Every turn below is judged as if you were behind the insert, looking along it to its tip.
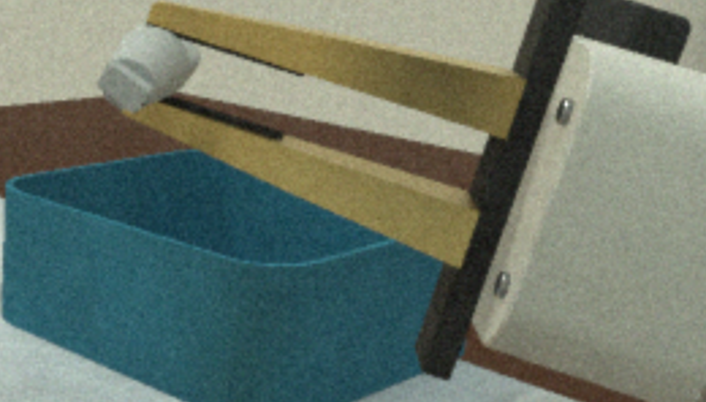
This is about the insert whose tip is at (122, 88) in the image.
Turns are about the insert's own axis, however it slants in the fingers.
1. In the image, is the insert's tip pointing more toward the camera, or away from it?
toward
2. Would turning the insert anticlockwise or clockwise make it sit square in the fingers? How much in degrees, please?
clockwise, 18 degrees
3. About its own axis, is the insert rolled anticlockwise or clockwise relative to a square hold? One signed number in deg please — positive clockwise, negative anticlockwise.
-18
